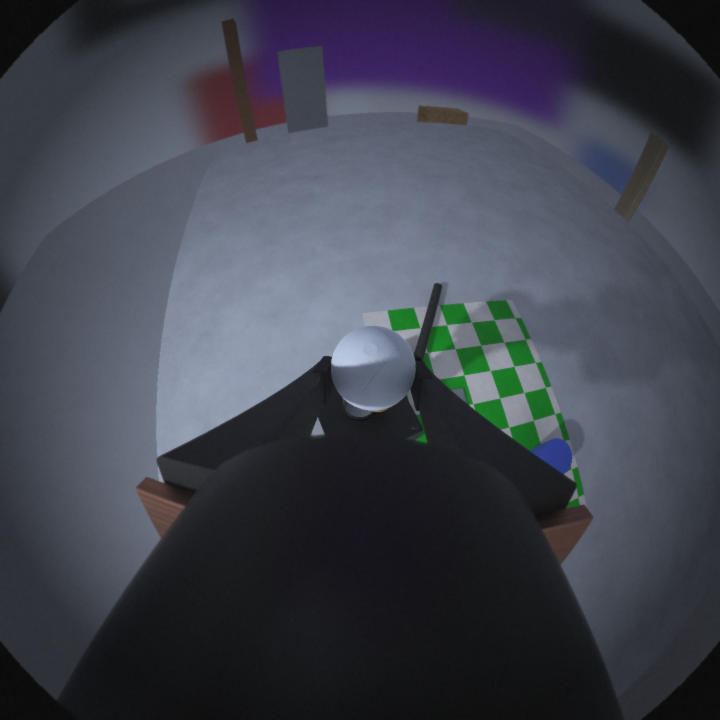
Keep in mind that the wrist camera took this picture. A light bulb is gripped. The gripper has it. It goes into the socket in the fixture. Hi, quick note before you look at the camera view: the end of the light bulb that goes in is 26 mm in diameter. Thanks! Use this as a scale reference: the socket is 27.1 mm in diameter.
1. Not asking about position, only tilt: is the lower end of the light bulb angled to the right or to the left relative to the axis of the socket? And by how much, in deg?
right, 5°
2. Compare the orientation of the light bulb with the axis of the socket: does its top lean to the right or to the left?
left
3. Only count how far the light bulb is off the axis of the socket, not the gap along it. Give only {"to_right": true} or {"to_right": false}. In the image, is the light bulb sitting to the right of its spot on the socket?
{"to_right": true}
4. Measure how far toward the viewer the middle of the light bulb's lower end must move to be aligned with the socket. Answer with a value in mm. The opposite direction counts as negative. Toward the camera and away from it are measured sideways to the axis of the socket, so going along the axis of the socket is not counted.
-1
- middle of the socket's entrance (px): (359, 401)
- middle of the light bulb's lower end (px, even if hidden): (378, 396)
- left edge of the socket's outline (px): (342, 400)
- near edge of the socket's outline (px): (359, 417)
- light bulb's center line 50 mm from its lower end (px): (373, 371)
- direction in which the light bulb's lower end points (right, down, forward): [0.11, 0.41, 0.90]
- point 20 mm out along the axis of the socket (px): (359, 391)
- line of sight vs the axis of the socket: 21°
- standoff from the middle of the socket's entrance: 13 mm
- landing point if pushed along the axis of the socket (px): (377, 402)
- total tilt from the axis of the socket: 7°
